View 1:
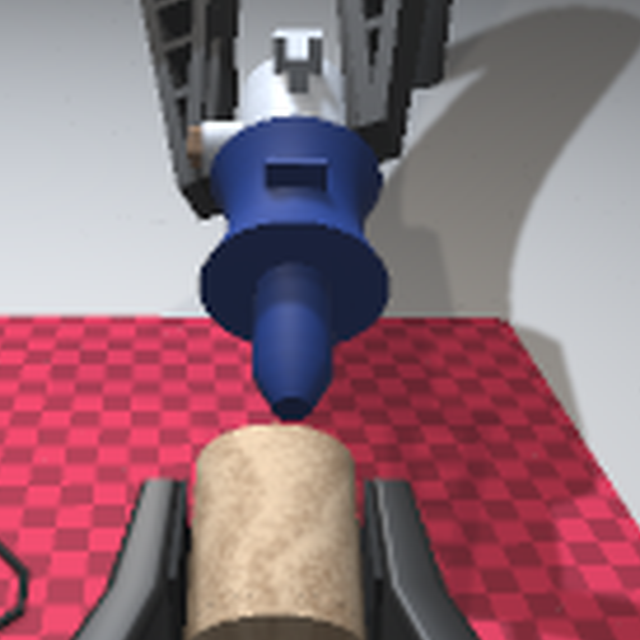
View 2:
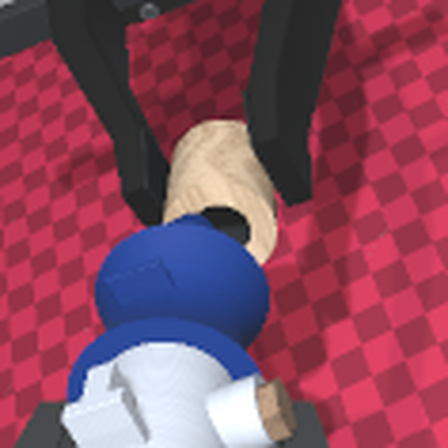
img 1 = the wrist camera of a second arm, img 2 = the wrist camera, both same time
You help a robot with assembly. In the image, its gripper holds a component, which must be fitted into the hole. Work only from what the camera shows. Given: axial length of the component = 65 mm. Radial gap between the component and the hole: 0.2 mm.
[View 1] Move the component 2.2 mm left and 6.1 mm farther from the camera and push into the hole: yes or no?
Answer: Yes. It's already straight, so go ahead.
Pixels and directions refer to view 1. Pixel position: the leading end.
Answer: (291, 409)
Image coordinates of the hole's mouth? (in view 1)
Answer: (275, 470)
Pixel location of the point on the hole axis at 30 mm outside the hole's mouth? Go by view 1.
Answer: (275, 298)
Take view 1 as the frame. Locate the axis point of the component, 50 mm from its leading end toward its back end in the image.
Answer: (296, 157)
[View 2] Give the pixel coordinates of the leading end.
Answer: (193, 225)
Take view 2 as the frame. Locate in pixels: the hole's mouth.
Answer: (219, 232)
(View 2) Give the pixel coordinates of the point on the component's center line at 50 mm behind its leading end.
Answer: (161, 434)
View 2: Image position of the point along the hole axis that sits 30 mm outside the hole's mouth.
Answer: (212, 339)
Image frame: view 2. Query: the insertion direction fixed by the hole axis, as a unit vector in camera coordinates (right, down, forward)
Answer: [0.00, -0.37, 0.93]
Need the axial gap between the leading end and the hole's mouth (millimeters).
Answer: 5.2 mm
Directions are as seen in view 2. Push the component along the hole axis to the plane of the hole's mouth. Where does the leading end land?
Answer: (194, 209)
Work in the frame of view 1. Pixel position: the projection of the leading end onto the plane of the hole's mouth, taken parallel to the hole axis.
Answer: (292, 443)
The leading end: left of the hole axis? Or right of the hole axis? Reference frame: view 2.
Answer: left
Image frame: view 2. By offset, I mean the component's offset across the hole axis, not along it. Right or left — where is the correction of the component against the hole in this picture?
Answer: Right
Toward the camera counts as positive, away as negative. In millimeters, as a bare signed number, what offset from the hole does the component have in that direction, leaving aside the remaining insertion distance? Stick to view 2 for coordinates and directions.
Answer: 4.4
